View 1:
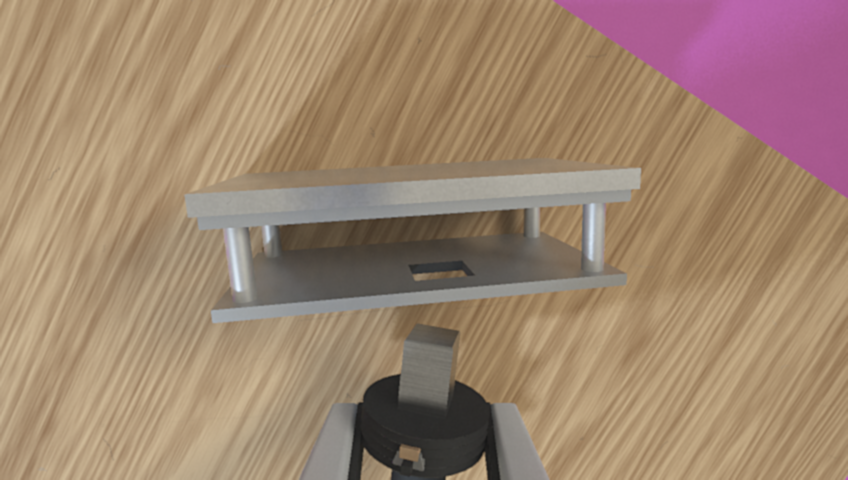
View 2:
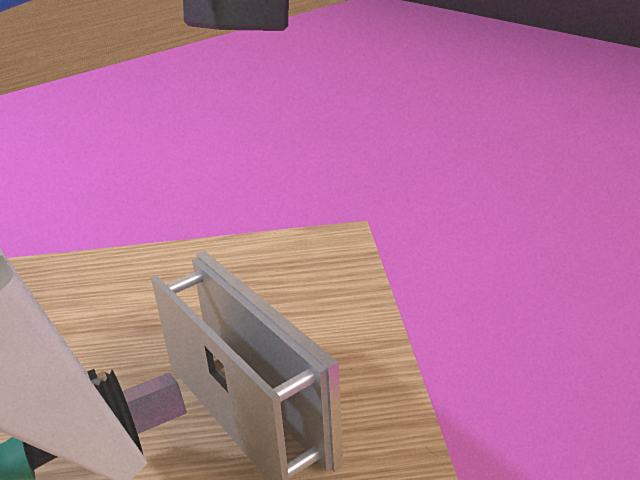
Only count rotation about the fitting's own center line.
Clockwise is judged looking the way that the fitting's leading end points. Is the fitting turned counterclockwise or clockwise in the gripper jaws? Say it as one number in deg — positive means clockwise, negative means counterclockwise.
-13

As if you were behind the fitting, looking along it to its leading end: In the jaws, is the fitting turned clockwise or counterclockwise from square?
Counterclockwise

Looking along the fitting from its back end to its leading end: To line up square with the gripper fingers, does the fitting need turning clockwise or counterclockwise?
Clockwise
